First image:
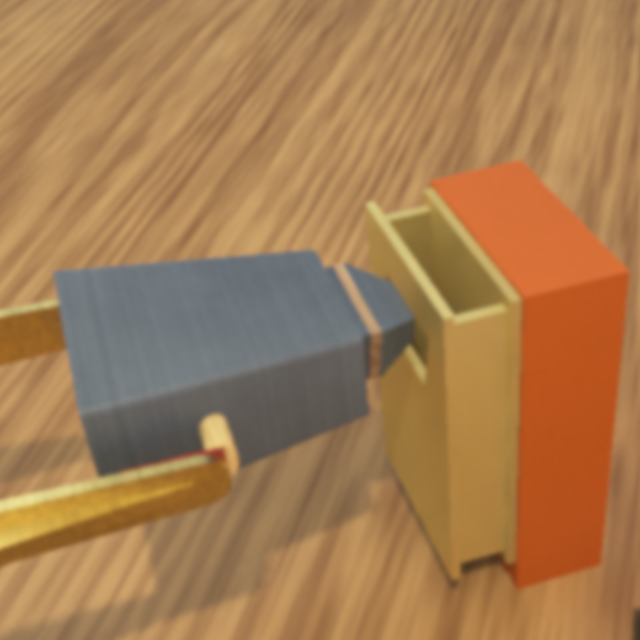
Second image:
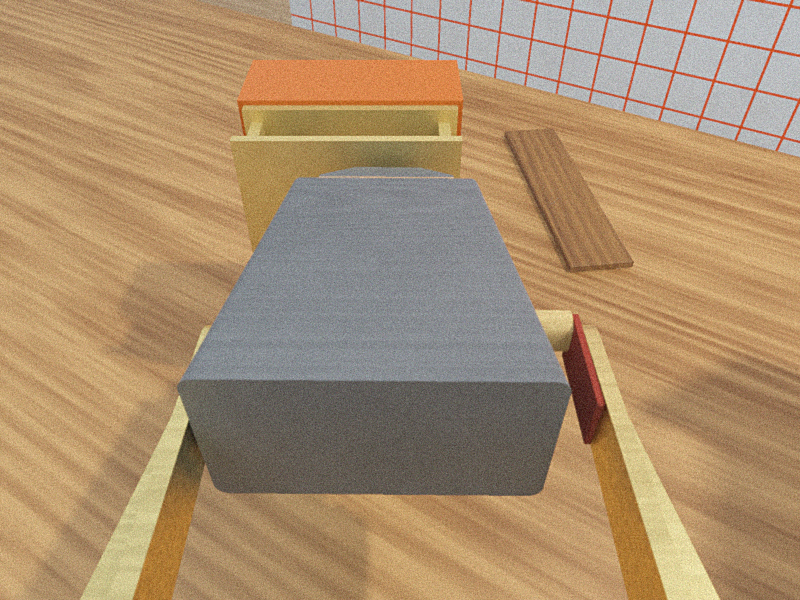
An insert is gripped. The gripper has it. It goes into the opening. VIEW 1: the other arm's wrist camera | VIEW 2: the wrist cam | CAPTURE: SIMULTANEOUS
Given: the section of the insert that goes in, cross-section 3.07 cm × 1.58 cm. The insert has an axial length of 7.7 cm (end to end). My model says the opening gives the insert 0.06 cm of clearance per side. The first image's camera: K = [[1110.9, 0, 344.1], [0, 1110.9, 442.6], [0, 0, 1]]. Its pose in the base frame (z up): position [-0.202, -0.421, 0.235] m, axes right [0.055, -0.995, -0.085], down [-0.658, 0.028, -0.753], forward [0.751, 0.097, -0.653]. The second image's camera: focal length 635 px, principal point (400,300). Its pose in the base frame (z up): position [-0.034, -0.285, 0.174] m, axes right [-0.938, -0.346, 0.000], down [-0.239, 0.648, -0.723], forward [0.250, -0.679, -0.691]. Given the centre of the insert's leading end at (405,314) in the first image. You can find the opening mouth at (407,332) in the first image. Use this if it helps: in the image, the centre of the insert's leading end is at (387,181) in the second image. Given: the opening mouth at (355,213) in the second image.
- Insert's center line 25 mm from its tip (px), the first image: (303,338)
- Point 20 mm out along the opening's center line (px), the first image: (331,352)
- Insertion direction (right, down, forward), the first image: [0.95, -0.25, 0.17]
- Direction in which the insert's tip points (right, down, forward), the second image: [0.01, -0.69, 0.73]
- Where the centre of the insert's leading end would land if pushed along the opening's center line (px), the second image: (387,174)
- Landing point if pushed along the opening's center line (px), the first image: (417,311)

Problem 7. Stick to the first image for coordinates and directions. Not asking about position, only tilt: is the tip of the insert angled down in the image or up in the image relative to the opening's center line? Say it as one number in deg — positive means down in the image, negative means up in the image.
1

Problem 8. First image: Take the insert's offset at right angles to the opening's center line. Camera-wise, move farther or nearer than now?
Farther

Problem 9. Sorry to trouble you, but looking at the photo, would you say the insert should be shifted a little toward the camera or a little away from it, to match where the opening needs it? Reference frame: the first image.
away

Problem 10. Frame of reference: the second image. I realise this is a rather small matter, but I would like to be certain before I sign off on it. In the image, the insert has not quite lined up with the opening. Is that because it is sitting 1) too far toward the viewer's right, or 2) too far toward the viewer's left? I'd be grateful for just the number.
1

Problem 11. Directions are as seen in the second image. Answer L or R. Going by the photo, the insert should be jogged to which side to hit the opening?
L
